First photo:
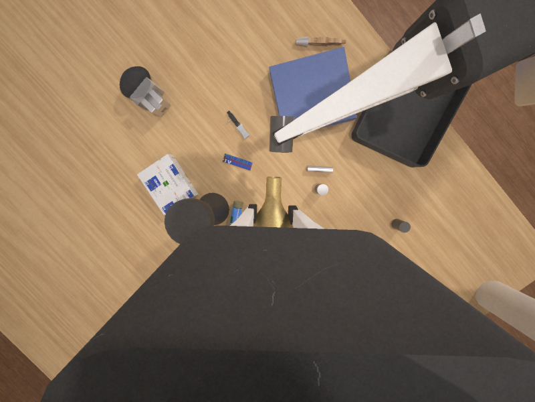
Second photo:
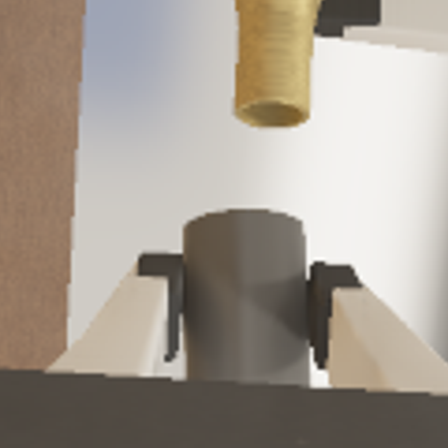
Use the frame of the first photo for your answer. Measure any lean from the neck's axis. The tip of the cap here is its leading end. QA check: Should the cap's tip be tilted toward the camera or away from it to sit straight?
The tip should be tilted 4° toward the camera.

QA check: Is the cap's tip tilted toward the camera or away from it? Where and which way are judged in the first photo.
The tip is tilted 4° away from the camera.

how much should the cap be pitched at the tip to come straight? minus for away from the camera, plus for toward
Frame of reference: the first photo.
+4°

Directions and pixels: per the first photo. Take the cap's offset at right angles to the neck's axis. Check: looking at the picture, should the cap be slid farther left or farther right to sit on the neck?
Farther left

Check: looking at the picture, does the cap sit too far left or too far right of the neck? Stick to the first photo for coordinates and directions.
Too far right

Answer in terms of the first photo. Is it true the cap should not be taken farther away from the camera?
Yes
